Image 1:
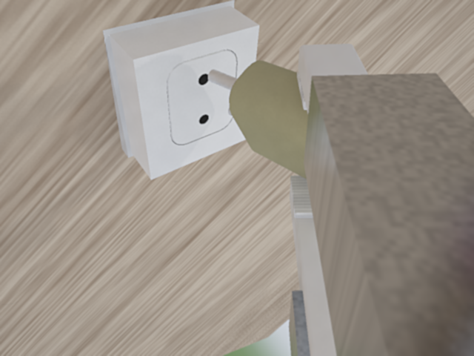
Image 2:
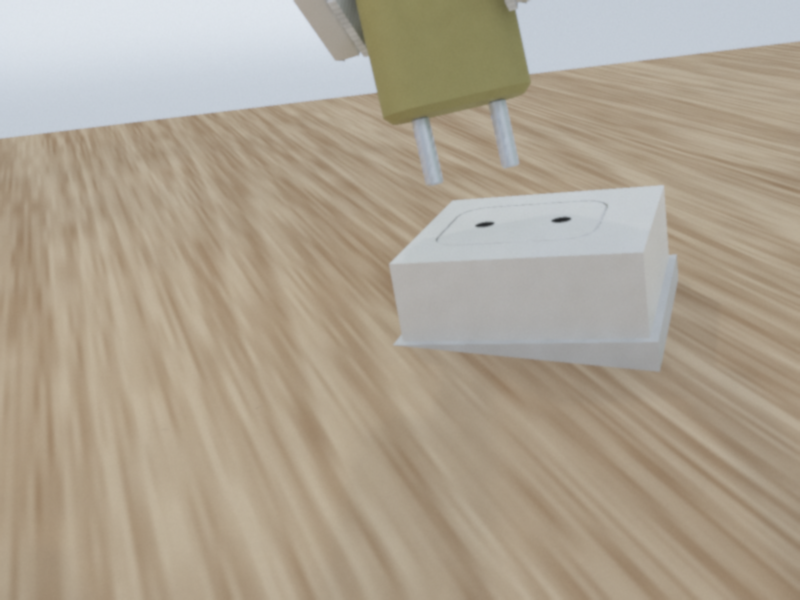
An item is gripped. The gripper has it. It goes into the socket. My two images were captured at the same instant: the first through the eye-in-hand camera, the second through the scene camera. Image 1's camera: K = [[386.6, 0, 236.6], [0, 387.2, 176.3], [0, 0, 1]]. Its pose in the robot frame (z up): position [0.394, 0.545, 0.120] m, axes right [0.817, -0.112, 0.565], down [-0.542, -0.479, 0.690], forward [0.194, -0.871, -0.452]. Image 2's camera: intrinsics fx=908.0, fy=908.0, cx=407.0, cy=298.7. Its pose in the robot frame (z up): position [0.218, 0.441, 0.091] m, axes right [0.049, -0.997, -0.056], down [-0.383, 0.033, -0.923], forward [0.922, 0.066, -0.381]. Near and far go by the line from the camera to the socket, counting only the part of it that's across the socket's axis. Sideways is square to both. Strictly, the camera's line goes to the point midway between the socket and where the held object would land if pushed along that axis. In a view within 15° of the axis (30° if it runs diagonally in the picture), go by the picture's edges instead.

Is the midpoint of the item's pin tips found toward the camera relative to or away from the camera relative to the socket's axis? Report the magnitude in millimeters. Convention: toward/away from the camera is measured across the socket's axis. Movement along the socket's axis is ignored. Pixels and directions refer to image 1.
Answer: Toward, 8.4 mm
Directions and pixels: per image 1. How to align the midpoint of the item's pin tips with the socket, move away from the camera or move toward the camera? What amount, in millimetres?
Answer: Away, 8.4 mm
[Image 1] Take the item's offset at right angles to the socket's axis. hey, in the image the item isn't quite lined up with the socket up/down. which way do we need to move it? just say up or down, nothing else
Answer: down
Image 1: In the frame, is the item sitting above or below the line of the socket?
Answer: Above
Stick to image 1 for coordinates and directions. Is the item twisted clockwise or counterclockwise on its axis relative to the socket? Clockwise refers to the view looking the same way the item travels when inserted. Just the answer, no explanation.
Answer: Counterclockwise
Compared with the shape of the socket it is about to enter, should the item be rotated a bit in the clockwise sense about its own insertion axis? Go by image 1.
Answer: Yes
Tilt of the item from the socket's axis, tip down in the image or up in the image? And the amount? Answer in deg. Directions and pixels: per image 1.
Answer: Down, 14 degrees
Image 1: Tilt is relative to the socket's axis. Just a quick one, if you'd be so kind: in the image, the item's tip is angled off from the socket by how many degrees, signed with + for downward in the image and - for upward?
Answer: +14°
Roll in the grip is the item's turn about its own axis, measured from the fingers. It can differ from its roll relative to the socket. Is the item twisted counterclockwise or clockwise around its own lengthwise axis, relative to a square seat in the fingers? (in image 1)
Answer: Counterclockwise
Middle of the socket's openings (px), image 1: (203, 100)
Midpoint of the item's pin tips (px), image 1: (221, 93)
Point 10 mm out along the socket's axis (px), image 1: (217, 113)
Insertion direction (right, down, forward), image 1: [-0.58, -0.62, 0.54]
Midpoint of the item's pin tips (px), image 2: (473, 175)
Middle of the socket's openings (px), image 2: (522, 222)
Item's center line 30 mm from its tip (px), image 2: (445, 52)
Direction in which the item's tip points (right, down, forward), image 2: [0.23, 0.97, 0.11]
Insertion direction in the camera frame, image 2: [0.16, 0.93, 0.34]
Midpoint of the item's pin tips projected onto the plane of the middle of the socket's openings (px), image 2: (480, 224)
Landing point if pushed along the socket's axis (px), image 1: (203, 76)
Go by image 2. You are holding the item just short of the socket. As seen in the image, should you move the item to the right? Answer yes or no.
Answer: Yes
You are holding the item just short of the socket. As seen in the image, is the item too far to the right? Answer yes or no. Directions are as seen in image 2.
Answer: No
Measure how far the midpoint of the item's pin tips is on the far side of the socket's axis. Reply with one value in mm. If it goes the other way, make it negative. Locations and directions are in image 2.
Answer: +2.9
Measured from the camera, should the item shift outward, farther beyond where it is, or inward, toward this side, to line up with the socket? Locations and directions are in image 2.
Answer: Inward
